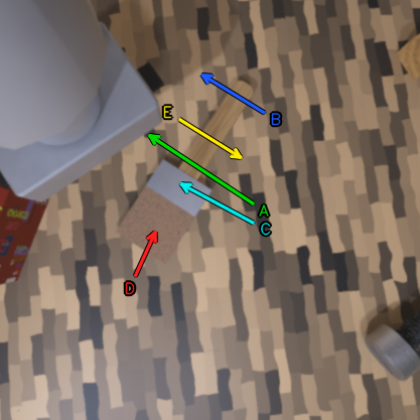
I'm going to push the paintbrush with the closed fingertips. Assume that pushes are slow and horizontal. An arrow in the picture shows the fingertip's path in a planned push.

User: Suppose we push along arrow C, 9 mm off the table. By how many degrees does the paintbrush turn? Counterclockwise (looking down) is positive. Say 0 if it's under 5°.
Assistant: -20
